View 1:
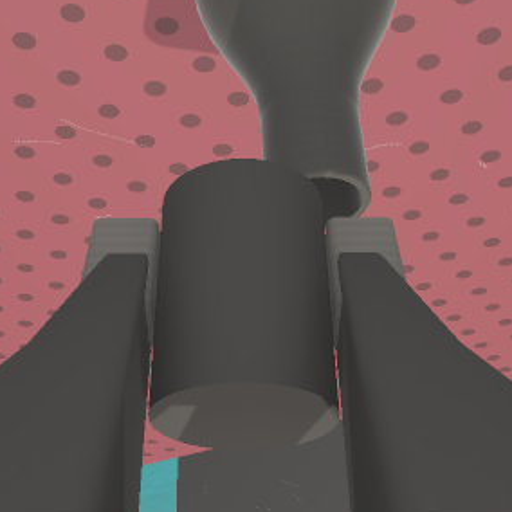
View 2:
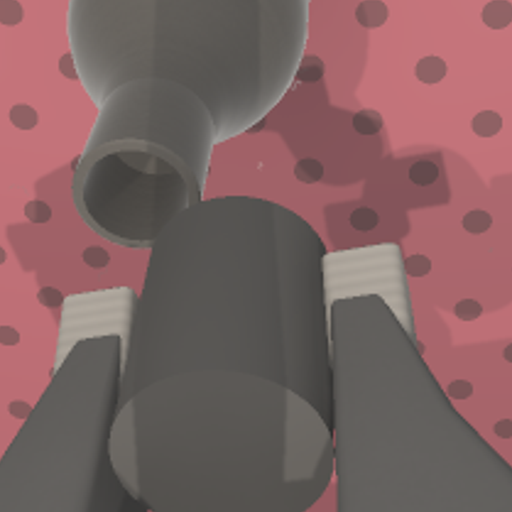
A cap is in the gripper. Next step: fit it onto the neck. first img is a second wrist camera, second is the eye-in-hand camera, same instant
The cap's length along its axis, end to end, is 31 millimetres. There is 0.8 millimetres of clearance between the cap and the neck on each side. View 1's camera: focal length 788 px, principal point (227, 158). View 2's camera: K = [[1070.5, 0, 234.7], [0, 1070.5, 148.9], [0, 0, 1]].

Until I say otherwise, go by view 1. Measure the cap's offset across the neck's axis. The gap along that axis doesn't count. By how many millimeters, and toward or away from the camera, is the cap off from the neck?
10.2 mm toward the camera.
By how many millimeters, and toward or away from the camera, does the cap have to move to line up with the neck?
10.2 mm away from the camera.
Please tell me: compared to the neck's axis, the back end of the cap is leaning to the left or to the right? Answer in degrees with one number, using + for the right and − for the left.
-1
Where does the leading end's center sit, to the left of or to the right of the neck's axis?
left
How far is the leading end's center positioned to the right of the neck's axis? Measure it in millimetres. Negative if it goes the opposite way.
-11.4
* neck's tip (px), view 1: (318, 203)
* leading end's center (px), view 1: (242, 206)
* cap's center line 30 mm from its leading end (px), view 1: (243, 411)
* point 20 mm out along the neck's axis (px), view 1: (330, 318)
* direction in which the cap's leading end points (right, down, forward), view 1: [0.01, -0.79, 0.62]
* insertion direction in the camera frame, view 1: [-0.01, -0.79, 0.61]
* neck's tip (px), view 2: (135, 196)
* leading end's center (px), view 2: (239, 270)
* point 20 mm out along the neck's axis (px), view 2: (106, 292)
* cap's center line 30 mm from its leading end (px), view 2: (222, 448)
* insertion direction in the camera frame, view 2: [0.08, -0.51, 0.86]
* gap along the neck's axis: 6.6 mm
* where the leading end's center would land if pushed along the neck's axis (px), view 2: (243, 240)
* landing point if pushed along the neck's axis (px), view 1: (241, 169)
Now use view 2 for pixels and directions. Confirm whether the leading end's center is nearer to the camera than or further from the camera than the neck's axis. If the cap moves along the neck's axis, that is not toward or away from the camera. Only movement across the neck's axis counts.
further
